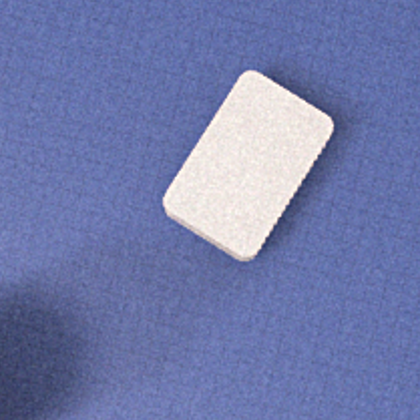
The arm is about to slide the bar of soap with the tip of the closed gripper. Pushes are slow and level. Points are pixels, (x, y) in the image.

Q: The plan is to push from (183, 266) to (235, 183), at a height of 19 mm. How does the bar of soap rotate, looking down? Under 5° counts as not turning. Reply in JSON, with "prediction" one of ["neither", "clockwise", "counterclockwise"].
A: {"prediction": "neither"}

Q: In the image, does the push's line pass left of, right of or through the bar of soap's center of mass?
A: Through it

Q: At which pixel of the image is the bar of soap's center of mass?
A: (248, 166)

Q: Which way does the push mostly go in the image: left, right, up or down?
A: up
